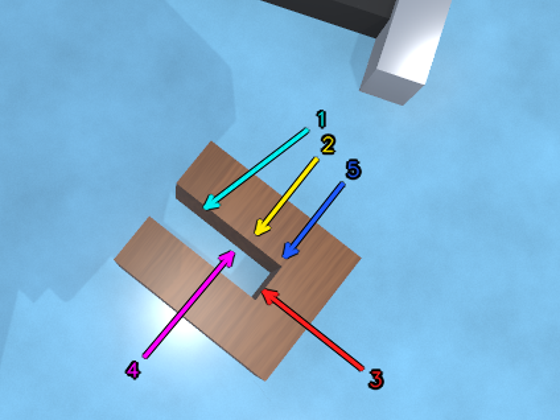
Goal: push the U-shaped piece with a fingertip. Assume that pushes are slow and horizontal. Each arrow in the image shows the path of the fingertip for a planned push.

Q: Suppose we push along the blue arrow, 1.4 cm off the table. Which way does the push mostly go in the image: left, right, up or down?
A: down

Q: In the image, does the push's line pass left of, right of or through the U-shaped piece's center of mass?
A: Right of it

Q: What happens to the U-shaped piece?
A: It slides, and turns clockwise by about 15° (seen from above).
